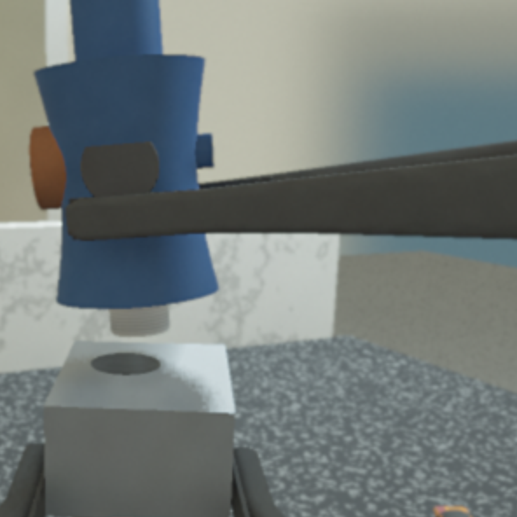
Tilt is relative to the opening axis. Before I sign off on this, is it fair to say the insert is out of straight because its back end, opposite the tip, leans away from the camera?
Yes

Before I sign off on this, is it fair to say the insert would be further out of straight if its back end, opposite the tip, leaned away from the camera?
Yes

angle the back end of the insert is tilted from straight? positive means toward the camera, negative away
-4°

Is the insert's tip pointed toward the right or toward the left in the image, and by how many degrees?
Toward the right, 5°

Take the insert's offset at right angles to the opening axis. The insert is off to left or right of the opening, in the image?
Right

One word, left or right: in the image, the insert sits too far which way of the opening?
right

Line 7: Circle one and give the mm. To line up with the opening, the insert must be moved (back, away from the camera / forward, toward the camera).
Forward, toward the camera, 7.6 mm

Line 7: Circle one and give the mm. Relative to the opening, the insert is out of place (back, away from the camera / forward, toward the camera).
Back, away from the camera, 7.6 mm
